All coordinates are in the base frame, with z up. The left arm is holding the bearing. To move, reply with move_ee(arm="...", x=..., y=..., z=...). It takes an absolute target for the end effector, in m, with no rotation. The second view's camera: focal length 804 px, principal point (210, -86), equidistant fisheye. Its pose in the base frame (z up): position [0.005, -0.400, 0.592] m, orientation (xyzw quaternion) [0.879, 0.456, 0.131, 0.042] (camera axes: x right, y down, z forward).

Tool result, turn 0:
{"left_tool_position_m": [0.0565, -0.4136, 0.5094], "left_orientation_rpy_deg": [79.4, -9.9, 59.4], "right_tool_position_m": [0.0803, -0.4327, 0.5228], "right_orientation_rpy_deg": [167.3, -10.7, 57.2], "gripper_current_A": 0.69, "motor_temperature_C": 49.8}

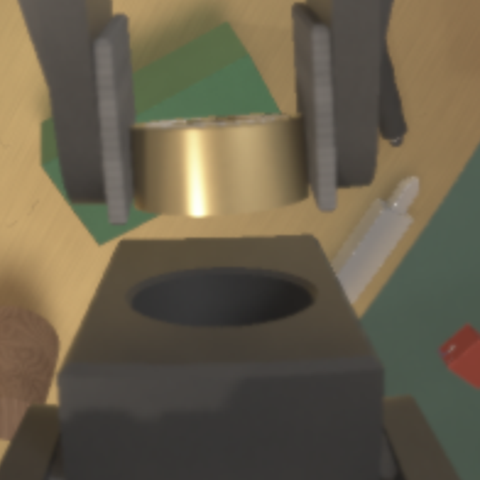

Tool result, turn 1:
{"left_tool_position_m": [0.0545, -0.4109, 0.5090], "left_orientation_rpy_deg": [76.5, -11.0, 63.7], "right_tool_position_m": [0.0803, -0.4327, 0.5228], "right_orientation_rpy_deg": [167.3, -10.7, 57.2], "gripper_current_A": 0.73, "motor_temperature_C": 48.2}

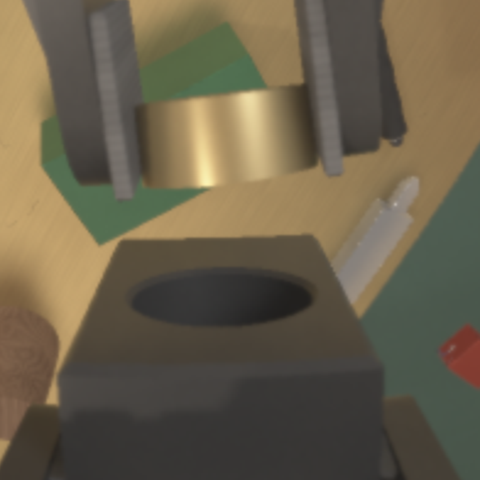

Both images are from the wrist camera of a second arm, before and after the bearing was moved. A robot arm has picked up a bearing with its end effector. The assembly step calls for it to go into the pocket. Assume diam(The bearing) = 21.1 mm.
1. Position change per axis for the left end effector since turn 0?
[-0.0020, 0.0027, -0.0004]
